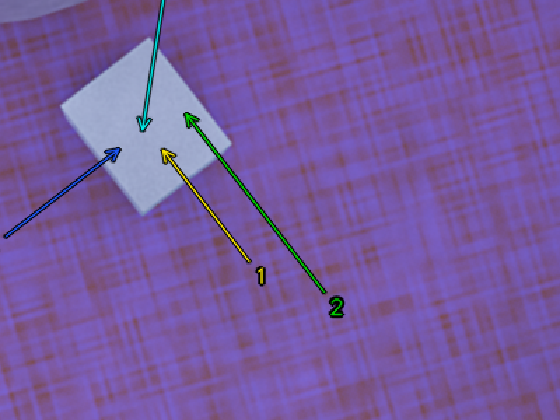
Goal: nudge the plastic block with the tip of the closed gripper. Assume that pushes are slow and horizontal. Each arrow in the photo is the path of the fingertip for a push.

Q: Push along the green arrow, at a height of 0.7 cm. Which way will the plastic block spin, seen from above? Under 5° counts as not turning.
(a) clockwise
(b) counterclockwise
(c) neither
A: b
